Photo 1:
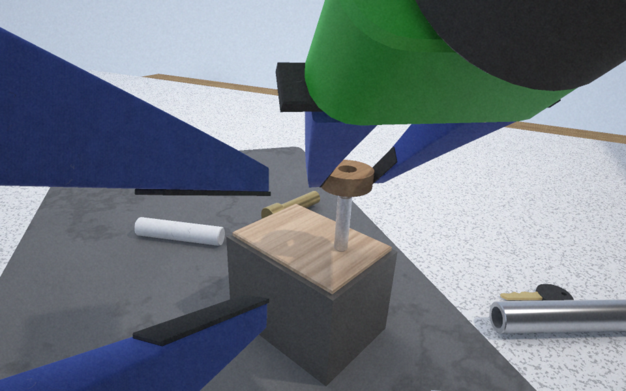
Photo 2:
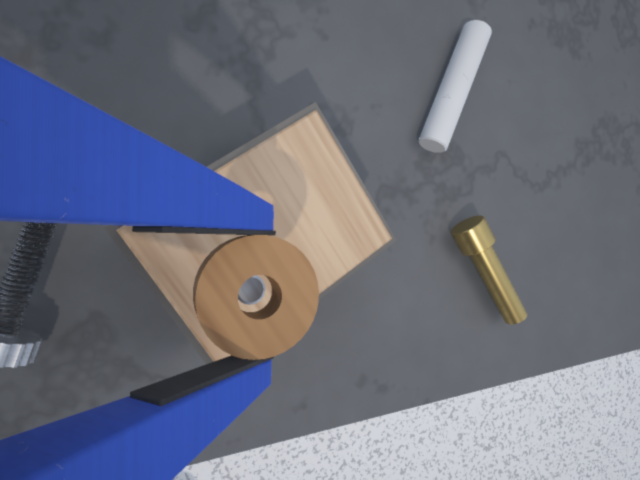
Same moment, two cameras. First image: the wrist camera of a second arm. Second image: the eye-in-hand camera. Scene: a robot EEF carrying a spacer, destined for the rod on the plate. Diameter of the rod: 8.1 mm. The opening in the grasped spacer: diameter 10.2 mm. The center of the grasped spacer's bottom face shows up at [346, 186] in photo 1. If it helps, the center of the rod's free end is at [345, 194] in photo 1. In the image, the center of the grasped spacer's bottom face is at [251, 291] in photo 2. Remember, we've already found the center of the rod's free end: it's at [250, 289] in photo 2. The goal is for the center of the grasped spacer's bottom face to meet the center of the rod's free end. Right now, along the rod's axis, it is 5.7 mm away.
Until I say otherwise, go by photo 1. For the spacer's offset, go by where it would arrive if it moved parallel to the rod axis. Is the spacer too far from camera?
No
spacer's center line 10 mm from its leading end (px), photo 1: [347, 169]
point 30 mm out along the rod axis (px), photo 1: [349, 142]
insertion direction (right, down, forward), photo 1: [-0.04, 0.90, 0.43]
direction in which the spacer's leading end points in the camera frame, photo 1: [-0.04, 0.90, 0.43]
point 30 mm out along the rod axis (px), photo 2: [279, 307]
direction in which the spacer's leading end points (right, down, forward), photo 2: [-0.35, -0.01, 0.94]
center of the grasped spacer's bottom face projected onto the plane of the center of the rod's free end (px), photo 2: [247, 289]
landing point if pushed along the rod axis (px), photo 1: [345, 195]
